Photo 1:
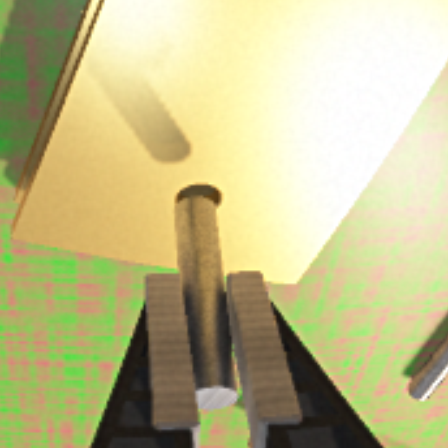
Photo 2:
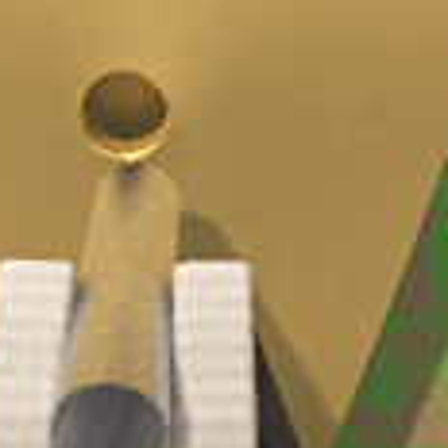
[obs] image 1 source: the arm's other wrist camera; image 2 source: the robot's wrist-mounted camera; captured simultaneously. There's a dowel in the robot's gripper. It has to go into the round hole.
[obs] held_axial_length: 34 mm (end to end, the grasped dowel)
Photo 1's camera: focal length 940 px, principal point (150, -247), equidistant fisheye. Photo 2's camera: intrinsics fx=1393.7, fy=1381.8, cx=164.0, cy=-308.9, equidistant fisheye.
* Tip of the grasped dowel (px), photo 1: (194, 209)
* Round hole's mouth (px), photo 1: (198, 199)
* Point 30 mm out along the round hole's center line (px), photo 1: (214, 350)
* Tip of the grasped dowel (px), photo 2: (137, 201)
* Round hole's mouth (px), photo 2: (123, 114)
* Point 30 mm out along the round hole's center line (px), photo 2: (95, 271)
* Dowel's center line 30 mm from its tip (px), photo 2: (113, 393)
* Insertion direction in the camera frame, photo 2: [0.03, -0.03, 1.00]
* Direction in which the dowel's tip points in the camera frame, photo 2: [0.03, -0.03, 1.00]
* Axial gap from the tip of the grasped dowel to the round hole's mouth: 7 mm
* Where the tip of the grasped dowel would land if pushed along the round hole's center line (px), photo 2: (141, 170)
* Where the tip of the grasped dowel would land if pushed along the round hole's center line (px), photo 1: (191, 179)
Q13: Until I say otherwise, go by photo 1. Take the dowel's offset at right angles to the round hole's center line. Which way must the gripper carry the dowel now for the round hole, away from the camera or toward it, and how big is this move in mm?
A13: Away from the camera, 5 mm.
